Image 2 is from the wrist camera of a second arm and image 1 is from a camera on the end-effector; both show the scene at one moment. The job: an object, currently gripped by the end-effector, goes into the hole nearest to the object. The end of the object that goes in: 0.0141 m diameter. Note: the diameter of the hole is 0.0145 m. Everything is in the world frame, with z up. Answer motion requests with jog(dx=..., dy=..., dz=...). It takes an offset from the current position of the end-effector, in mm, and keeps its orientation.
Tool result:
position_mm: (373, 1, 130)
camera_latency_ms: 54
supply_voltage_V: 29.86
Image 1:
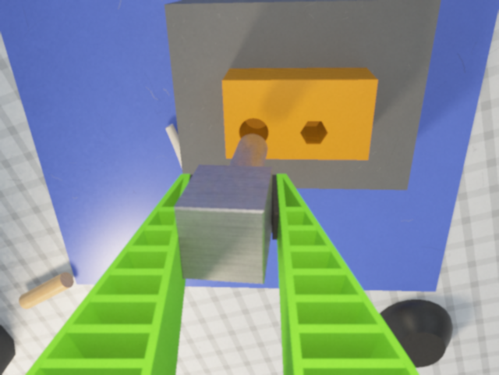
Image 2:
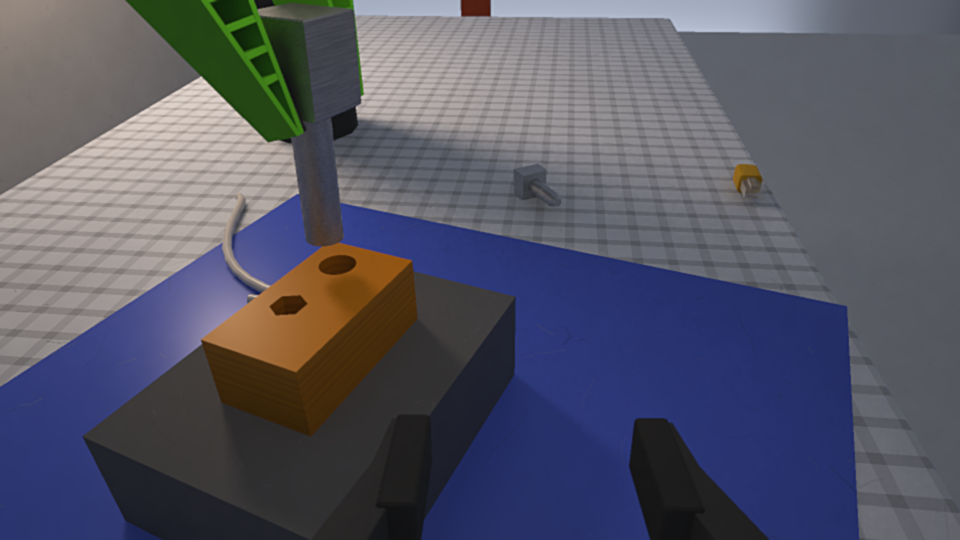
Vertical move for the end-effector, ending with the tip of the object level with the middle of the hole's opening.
jog(dx=0, dy=0, dz=-11)
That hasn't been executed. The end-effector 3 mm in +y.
jog(dx=0, dy=3, dz=0)
